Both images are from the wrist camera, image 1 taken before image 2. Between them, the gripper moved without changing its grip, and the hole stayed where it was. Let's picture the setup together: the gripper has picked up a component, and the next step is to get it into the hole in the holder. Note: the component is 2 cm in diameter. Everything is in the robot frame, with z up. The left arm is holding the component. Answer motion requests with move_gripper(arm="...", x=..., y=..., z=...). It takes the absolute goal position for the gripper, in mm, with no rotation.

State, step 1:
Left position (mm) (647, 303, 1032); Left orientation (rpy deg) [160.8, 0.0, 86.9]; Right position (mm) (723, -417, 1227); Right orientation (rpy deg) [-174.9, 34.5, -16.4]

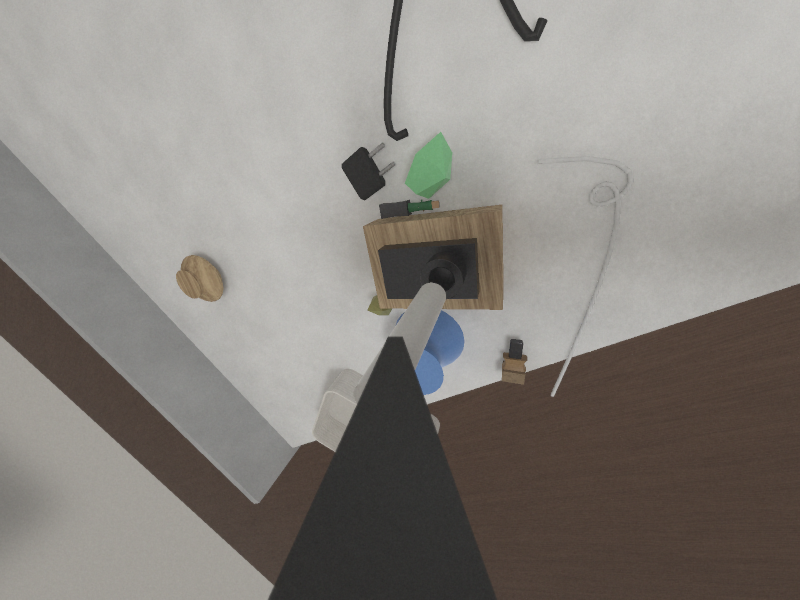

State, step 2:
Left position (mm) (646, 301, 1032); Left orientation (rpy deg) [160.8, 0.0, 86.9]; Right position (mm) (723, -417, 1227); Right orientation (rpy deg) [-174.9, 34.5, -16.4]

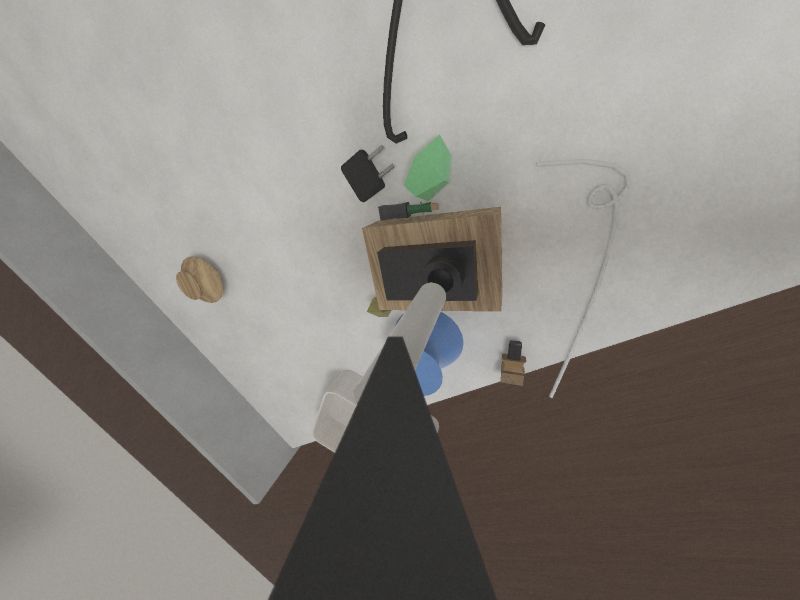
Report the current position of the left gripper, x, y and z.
(646, 301, 1032)
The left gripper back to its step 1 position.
move_gripper(arm="left", x=647, y=303, z=1032)
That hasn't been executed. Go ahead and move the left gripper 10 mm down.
move_gripper(arm="left", x=646, y=301, z=1022)
